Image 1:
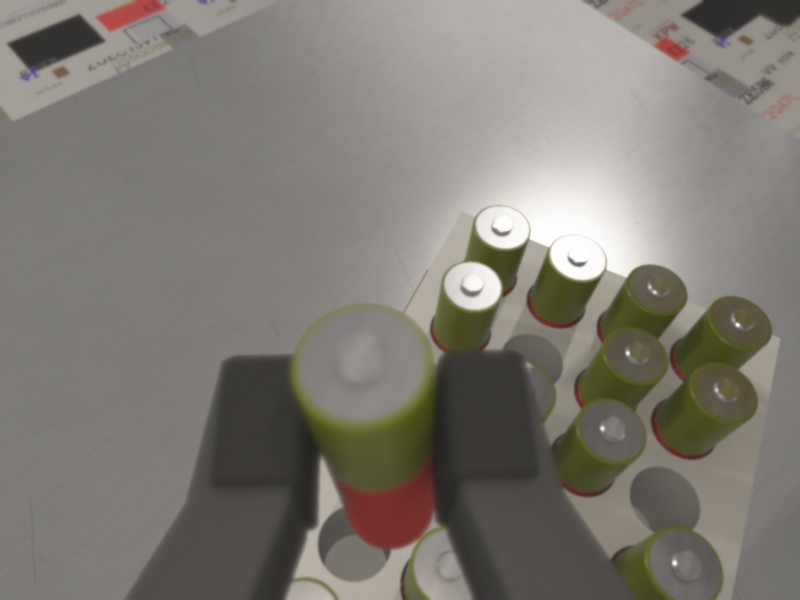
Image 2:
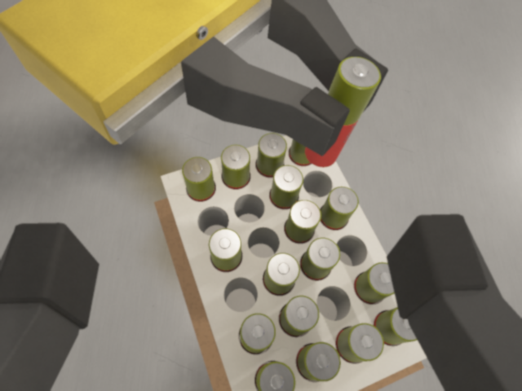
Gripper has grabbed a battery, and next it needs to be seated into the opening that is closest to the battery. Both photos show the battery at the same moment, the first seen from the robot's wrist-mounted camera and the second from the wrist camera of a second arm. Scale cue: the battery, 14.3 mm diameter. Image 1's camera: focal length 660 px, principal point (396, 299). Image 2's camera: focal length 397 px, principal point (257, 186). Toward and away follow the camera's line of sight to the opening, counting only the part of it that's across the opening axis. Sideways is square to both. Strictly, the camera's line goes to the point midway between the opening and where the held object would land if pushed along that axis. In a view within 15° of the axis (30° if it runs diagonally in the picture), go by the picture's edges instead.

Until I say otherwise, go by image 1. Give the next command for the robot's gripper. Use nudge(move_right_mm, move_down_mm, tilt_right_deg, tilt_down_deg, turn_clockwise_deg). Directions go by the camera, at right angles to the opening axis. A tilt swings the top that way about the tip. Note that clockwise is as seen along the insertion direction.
nudge(-6.1, -1.8, 6, 1, 0)
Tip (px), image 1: (390, 504)
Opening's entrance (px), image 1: (354, 542)
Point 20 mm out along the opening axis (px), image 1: (354, 518)
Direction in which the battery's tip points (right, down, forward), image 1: [0.05, 0.55, 0.84]
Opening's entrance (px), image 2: (317, 183)
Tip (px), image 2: (320, 154)
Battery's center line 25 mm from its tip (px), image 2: (337, 118)
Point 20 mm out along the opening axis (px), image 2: (325, 166)
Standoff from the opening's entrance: 37.3 mm
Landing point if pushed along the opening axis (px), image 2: (307, 189)
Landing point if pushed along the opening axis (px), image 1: (383, 551)
